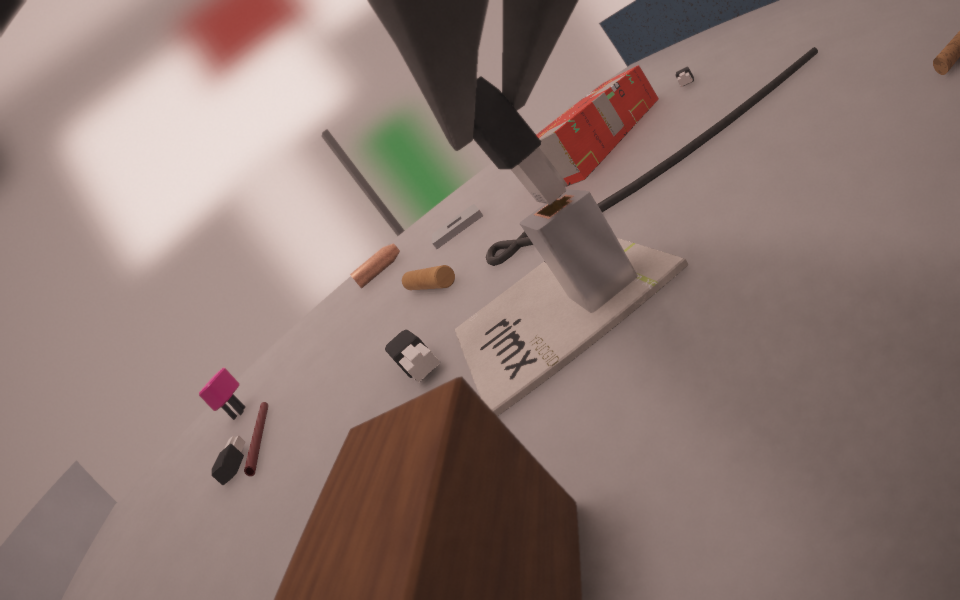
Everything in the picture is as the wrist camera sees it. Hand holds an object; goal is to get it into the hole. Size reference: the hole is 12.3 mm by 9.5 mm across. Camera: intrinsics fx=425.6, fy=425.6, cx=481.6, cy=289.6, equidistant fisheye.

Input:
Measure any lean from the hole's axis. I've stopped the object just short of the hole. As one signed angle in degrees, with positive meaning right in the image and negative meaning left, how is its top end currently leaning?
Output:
-5°

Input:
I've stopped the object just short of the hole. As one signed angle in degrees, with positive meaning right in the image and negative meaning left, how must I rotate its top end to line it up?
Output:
5°

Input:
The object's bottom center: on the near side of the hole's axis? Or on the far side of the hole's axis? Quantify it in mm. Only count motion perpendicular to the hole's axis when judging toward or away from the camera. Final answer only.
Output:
3.2 mm to the far side

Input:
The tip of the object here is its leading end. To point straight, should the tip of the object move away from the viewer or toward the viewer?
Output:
toward

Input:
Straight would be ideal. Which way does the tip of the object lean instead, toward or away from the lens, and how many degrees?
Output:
Away from the lens, 3°

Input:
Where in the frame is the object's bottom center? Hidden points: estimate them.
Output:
(551, 196)

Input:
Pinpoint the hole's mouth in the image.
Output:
(552, 208)

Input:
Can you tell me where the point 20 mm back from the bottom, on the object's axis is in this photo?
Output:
(509, 143)

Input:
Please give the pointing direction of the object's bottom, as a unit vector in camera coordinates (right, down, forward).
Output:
[0.64, 0.69, 0.34]

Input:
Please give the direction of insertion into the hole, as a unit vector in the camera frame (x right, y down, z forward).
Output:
[0.57, 0.76, 0.31]

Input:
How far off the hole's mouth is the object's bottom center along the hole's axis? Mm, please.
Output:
2.3 mm

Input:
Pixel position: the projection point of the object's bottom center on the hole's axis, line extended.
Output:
(548, 201)

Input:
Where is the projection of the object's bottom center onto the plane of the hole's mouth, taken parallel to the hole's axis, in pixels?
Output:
(555, 202)
